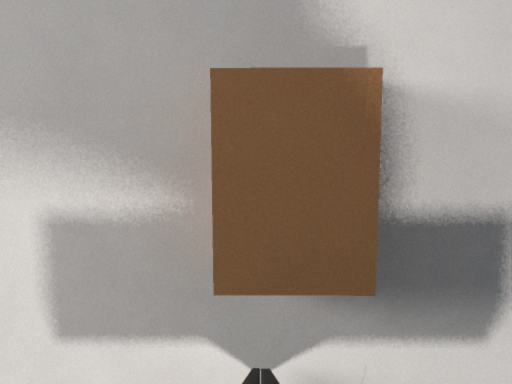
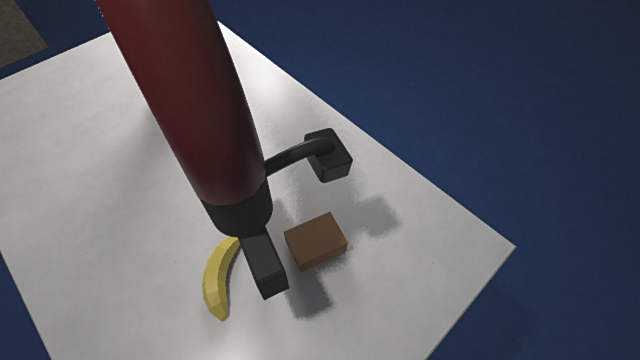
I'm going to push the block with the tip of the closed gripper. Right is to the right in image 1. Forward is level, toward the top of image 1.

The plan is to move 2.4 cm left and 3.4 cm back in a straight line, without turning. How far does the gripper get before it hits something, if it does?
About 3.1 cm
